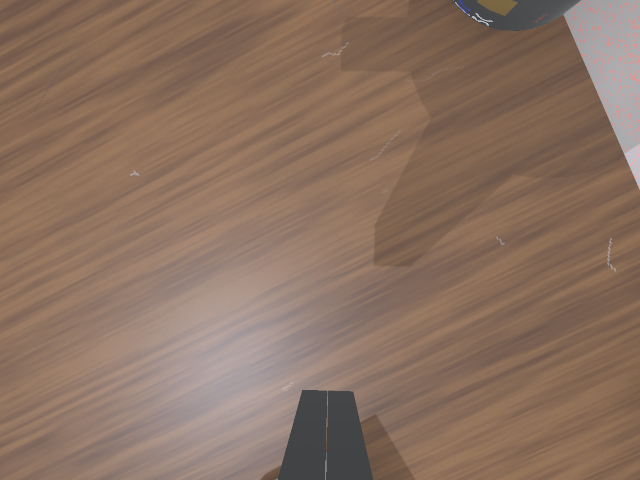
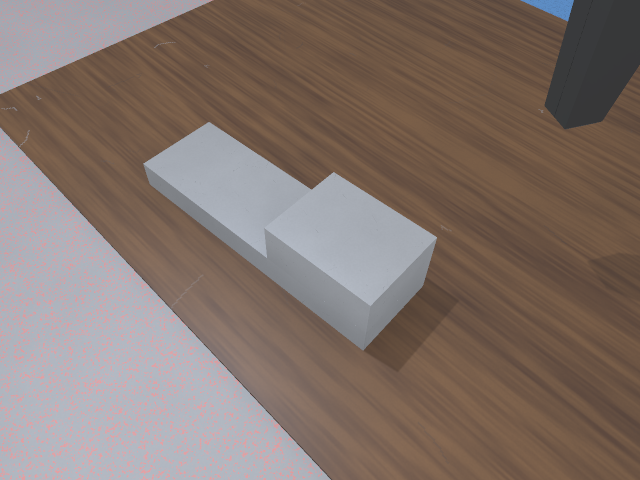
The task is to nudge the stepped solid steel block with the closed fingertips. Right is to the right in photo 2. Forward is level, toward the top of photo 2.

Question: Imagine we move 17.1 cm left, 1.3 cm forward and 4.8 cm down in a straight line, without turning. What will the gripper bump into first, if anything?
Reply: Nothing
